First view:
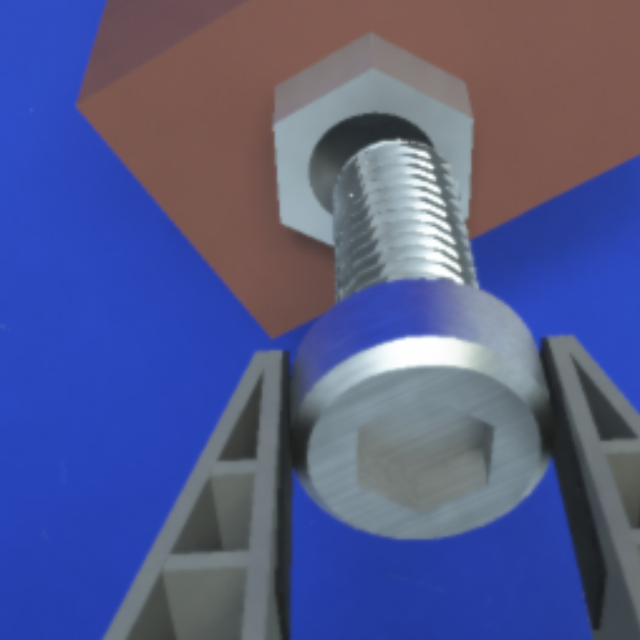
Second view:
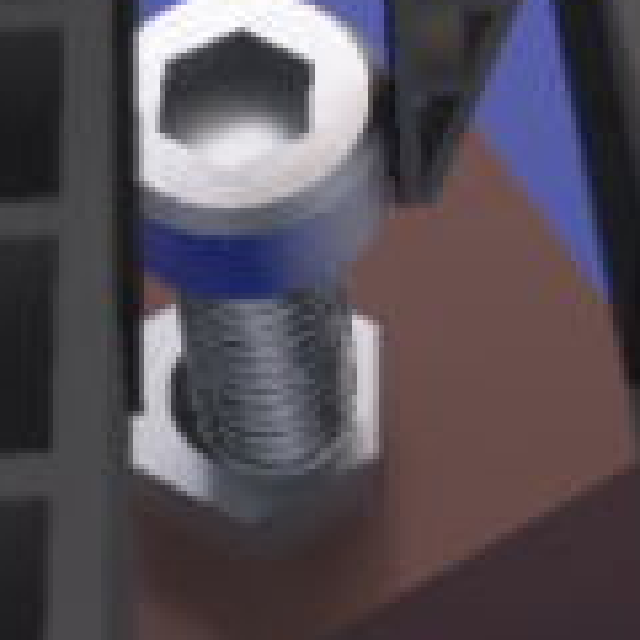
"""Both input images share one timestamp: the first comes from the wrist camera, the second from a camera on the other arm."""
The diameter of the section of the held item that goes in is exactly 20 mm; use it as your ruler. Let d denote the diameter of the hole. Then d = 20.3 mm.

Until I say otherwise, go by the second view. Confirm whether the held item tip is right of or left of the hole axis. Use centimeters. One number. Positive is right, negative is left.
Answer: 0.28

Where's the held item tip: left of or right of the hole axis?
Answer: right

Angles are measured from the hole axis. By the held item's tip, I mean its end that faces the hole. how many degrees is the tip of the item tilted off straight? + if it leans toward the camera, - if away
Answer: +3°

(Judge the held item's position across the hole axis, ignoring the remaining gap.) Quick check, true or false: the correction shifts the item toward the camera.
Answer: False

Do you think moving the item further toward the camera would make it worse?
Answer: Yes
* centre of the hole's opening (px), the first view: [374, 172]
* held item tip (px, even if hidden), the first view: [395, 194]
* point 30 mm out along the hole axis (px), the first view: [383, 287]
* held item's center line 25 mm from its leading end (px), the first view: [405, 283]
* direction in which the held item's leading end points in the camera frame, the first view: [-0.05, -0.63, 0.77]
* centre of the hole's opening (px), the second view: [251, 390]
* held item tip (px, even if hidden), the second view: [276, 406]
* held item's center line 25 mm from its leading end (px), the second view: [261, 292]
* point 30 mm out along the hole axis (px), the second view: [231, 261]
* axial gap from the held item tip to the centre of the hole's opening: 0.15 cm
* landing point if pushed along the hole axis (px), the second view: [277, 412]
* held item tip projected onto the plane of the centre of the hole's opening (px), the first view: [395, 188]
